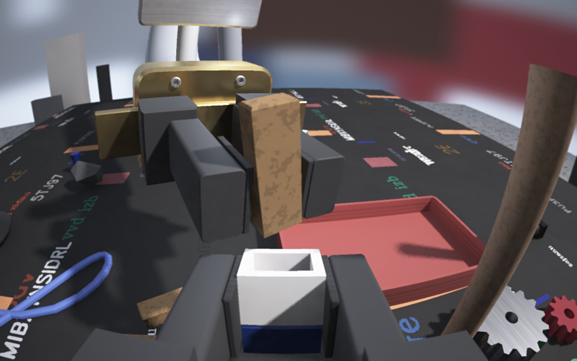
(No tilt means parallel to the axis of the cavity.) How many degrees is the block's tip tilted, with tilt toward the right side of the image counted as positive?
3°
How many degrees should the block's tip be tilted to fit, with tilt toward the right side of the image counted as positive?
-3°
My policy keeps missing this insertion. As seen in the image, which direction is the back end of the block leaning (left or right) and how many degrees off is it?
Left, 3 degrees
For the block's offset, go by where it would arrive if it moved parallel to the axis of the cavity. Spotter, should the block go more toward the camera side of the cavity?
Yes
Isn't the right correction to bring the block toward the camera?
Yes
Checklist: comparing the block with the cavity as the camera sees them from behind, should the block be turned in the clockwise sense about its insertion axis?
Yes
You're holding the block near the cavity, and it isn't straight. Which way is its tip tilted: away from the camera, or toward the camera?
away
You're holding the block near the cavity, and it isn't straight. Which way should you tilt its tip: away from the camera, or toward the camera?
toward
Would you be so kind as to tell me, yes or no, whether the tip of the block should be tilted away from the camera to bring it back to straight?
No
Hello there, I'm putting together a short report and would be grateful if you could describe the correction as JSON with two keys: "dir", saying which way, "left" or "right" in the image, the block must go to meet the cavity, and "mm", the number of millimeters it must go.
{"dir": "right", "mm": 1.4}
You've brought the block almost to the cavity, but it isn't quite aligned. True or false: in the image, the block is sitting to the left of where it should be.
True
